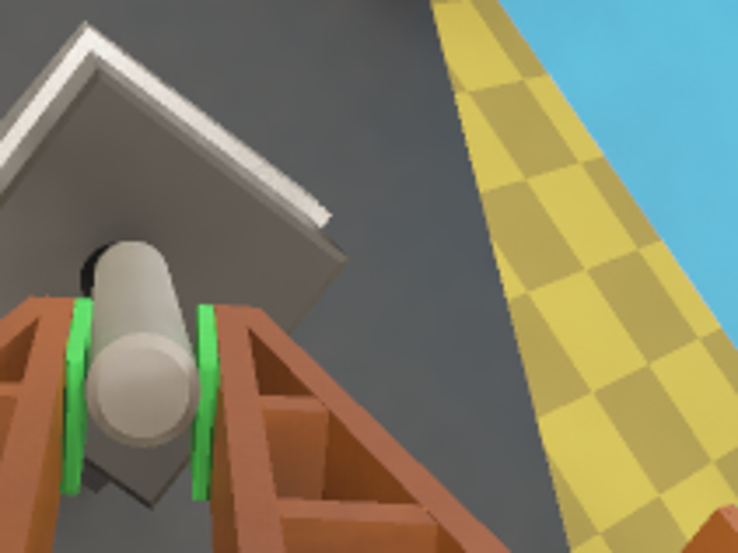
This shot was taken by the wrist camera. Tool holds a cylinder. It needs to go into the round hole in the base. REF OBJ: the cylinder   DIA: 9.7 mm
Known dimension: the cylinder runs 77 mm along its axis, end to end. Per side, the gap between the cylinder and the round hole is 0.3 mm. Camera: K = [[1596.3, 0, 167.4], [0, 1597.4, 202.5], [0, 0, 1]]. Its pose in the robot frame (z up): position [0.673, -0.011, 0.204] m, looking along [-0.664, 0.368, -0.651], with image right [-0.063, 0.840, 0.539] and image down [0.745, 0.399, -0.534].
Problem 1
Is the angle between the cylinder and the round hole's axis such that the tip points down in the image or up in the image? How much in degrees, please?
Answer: Down, 5.2°
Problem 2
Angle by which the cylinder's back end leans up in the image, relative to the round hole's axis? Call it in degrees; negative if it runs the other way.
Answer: 5.2
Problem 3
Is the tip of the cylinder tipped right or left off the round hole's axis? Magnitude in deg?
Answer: Right, 2.5°
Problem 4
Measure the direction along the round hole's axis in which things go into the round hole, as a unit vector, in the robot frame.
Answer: [-0.77, 0.23, -0.59]
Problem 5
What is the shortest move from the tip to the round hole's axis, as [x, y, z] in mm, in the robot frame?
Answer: [1.2, -0.6, -1.8]
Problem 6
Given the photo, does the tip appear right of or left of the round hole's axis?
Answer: Right
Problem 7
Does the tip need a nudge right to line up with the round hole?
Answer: No
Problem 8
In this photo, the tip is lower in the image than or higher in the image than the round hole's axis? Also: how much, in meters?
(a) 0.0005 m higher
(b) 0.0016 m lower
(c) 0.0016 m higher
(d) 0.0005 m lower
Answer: c
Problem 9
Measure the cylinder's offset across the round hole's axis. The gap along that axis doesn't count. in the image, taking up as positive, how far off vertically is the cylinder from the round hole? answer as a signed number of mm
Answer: +1.6 mm
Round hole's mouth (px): (118, 280)
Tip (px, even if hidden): (131, 276)
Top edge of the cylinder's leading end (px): (131, 247)
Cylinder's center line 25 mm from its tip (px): (134, 303)
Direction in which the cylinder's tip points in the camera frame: [-0.04, -0.08, 1.00]
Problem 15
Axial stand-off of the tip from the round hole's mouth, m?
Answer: Hard to tell from nearly end-on: probably 0.0000 to 0.0140 m. A look from the side would help.
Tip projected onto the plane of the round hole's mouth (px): (129, 268)
